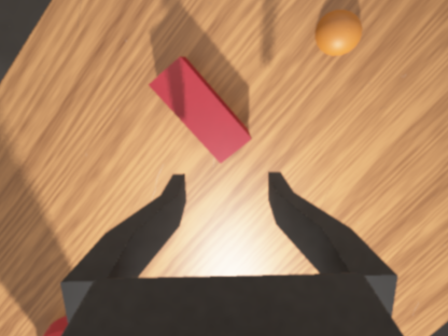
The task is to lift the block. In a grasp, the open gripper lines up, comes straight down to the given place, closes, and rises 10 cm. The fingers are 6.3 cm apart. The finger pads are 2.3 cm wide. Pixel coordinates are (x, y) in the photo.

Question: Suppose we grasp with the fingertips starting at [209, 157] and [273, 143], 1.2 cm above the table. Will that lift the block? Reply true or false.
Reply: false
